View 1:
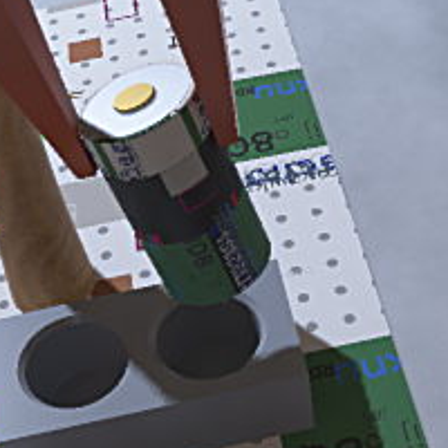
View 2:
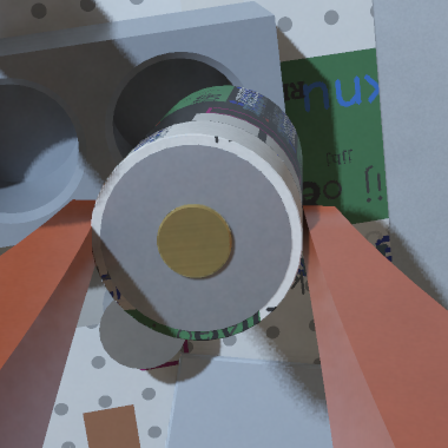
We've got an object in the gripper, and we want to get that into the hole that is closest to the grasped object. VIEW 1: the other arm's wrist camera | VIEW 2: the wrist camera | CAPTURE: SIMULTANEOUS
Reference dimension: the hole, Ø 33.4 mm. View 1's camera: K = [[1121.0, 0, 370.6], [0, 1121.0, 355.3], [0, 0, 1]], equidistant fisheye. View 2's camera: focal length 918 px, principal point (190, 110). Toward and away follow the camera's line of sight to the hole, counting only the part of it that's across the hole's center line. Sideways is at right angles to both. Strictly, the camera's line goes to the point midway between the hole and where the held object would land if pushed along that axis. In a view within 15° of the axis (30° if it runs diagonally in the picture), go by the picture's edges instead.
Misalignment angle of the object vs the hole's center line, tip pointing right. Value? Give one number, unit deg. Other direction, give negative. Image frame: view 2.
10
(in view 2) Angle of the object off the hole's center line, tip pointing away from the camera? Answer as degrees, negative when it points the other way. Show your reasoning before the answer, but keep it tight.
Tip at (226, 160)
50 mm back along its center line: (202, 220)
If it were straight, that would be at (271, 246)
The difference has a component of 48.9 px towards the camera
At about 5.58 px/mm, that's 48.9 / 5.58 = 8.8 mm
Its back end leans asin(8.8 / 50) = 10° that way, so its tip points away from the camera
=> 10
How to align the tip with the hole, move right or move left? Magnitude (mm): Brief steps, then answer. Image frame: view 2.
Tip at (226, 160), hole at (179, 125)
Gap along the axis ≈ 30.4 mm
Pushed straight in, it lands at (208, 124)
Its miss has a component of 26.3 px right
Scale that way ≈ 3.99 px/mm
Offset = 26.3 / 3.99 = 6.6 mm
=> Left, 6.6 mm
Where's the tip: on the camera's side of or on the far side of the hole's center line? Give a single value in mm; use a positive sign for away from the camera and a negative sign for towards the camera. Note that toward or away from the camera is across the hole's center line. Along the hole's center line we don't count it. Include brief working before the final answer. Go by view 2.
View 2: tip at (226, 160), hole at (179, 125)
View 1: tip at (217, 263), hole at (207, 331)
Let g be the gap along the axis, d the offset away from view 2's camera, and s the offset to the right in view 2
s ≈ 6.6 mm
In view 2 it looks 10.8 mm out along the axis: 0.27 g + 0.96 d - 0.05 s = 10.8
In view 1 it looks 18.5 mm out along the axis: 0.64 g - 0.74 d + 0.21 s = 18.5
Solving: g = 30.3 mm, d = 3.1 mm
=> 3.1
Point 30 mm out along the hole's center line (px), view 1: (193, 267)
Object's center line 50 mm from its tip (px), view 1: (151, 132)
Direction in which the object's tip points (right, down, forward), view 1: [0.26, 0.63, 0.73]
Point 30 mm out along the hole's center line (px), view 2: (193, 160)
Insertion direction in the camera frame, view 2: [-0.11, -0.24, 0.96]
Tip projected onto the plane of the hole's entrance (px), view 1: (230, 329)
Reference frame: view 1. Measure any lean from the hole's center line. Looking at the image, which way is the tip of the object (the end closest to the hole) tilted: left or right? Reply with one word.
right
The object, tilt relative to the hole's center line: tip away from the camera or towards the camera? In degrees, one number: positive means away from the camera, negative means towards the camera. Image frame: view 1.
-7
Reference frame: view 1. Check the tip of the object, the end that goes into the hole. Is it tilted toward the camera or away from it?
Toward the camera
